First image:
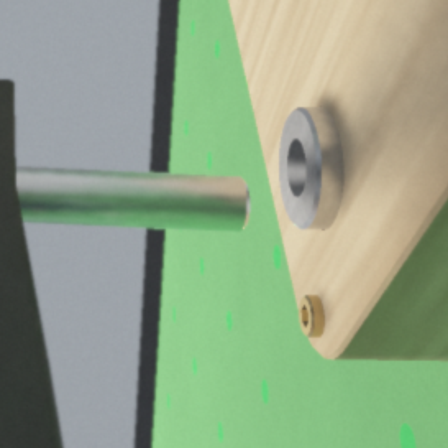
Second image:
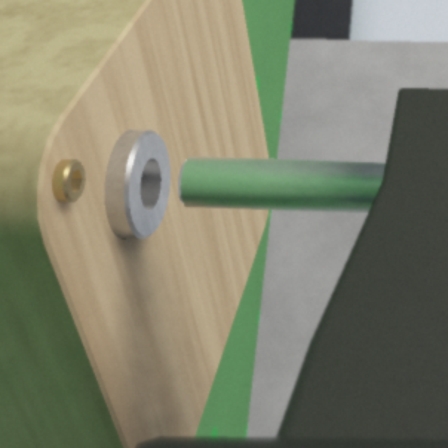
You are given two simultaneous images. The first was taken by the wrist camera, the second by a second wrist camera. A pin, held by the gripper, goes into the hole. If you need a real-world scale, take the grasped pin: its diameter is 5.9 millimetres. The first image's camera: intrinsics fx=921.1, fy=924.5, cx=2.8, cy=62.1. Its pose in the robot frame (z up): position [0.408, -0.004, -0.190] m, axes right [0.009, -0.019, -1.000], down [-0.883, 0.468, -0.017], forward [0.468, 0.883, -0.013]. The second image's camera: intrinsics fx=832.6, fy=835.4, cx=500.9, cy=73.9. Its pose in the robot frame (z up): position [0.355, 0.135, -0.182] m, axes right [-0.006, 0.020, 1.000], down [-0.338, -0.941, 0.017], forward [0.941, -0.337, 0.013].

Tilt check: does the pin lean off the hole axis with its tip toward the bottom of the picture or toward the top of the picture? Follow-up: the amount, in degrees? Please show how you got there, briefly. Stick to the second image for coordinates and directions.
Tip at (185, 181)
20 mm back along its center line: (359, 187)
If it were straight, that would be at (358, 184)
The difference has a component of 3.1 px toward the bottom of the picture
At about 8.73 px/mm, that's 3.1 / 8.73 = 0.4 mm
Its back end leans asin(0.4 / 20) = 1° that way, so its tip points toward the top of the picture
=> up, 1°
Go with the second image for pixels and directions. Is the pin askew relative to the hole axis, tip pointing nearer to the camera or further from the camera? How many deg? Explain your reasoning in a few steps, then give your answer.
Tip at (185, 181)
20 mm back along its center line: (359, 187)
If it were straight, that would be at (358, 184)
The difference has a component of 0.9 px further from the camera
At about 1.33 px/mm, that's 0.9 / 1.33 = 0.7 mm
Its back end leans asin(0.7 / 20) = 2° that way, so its tip points nearer to the camera
=> nearer, 2°
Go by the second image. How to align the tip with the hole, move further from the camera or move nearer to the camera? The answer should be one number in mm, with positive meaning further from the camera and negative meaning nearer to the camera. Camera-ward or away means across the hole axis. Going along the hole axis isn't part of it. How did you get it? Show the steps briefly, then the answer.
The second image: tip at (185, 181), hole at (151, 184)
The first image: tip at (243, 204), hole at (296, 167)
Let g be the gap along the axis, d the offset away from the second image's camera, and s the offset downward in the second image
s ≈ -0.4 mm
In the second image it looks 3.6 mm out along the axis: 0.93 g + 0.37 d = 3.6
In the first image it looks 4.0 mm across the axis (down is positive): -0.99 d + 0.1 s = 4.0
Solving: g = 5.5 mm, d = -4.1 mm
=> 4.1
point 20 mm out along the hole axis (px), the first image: (108, 164)
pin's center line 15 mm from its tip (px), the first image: (103, 198)
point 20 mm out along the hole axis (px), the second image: (318, 186)
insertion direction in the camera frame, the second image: [-1.00, -0.02, -0.01]
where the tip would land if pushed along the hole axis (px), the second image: (137, 180)
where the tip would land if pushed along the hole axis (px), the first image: (294, 205)
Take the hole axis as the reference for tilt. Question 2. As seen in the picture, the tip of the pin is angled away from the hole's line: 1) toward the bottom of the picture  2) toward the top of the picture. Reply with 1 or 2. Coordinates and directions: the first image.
1
